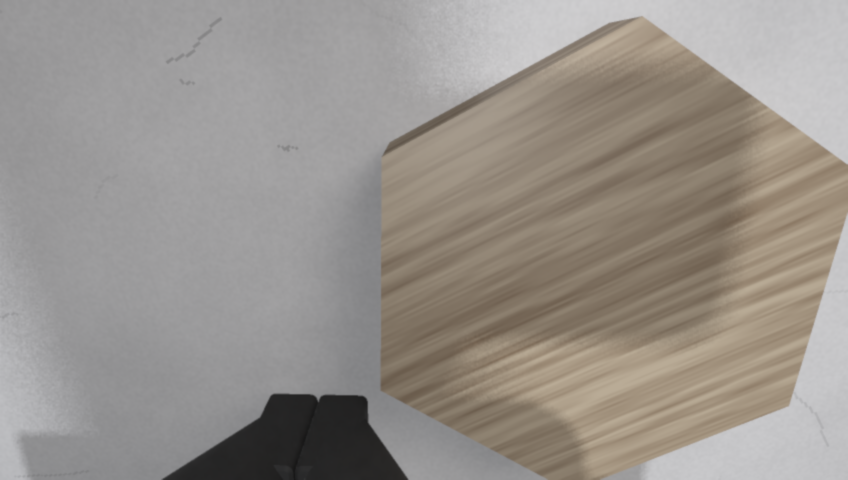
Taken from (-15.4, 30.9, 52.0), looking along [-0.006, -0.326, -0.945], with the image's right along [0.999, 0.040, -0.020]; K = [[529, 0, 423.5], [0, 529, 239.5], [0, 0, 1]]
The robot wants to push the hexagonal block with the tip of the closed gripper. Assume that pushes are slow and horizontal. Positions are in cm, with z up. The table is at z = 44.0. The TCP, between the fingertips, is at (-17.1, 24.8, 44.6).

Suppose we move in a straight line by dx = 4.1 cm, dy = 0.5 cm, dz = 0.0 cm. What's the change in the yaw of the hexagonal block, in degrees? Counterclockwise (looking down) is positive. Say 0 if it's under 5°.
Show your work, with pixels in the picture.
The push goes from (321, 433) to (562, 421).
In the picture, it goes mostly right.
The center of mass is at (588, 273).
The push's line passes below the center of mass.
Pushing right, below the center of mass, turns it counterclockwise.
Answer: 26
